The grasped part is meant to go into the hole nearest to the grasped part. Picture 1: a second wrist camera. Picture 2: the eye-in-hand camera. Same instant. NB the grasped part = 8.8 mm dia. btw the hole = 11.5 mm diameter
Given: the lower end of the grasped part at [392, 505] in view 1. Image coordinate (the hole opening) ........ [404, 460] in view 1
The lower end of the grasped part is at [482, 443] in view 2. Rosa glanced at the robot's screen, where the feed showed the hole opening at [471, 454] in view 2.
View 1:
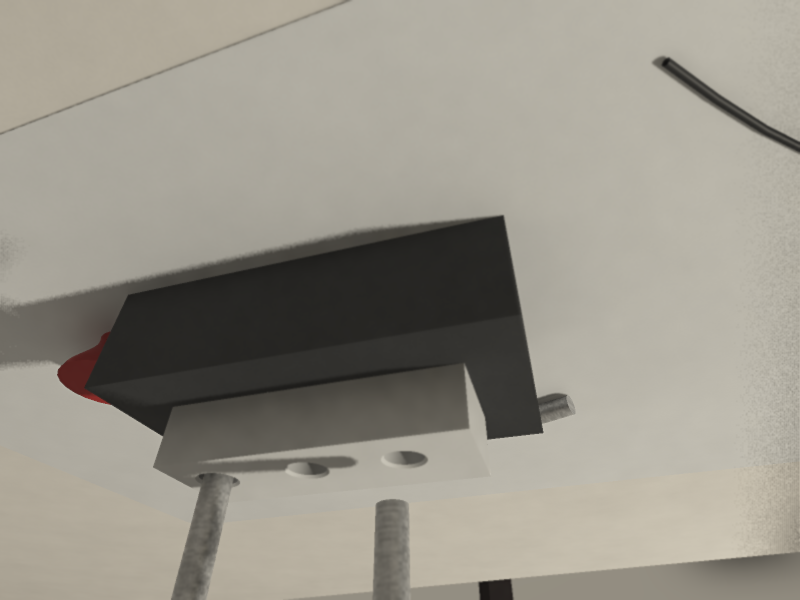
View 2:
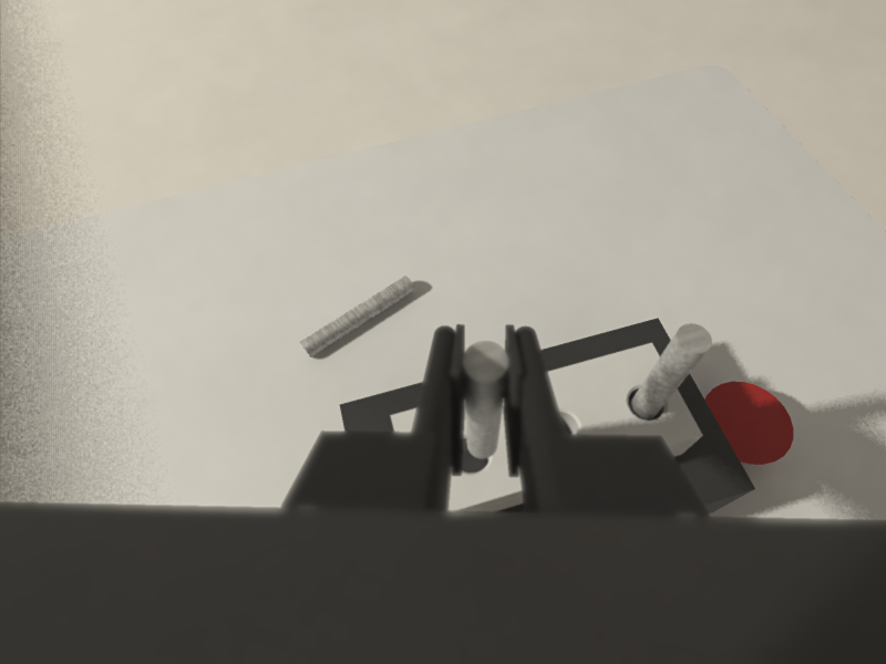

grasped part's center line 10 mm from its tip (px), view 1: [392, 546]
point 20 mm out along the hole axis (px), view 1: [404, 537]
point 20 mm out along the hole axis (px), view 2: [471, 431]
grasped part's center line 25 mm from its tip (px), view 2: [483, 415]
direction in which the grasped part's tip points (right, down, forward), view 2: [0.03, 0.46, 0.89]
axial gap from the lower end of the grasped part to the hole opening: 12.4 mm
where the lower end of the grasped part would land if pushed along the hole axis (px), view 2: [481, 456]
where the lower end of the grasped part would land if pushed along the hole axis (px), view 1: [393, 458]
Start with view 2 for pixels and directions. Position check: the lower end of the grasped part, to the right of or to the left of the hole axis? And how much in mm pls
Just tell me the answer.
3.1 mm right
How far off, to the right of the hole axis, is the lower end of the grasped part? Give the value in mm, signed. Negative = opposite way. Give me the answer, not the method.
+3.1
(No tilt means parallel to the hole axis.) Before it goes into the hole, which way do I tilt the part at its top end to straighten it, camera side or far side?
Far side
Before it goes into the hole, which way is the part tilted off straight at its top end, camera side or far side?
Camera side
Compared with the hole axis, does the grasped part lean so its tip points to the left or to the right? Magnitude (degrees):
1 degree right
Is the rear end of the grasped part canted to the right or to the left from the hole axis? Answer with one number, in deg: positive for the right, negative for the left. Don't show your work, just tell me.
-1
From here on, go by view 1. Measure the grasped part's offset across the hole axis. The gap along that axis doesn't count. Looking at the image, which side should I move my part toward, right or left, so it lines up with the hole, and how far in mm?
Right, 3.1 mm
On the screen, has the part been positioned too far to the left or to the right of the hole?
It has been positioned too far to the left.
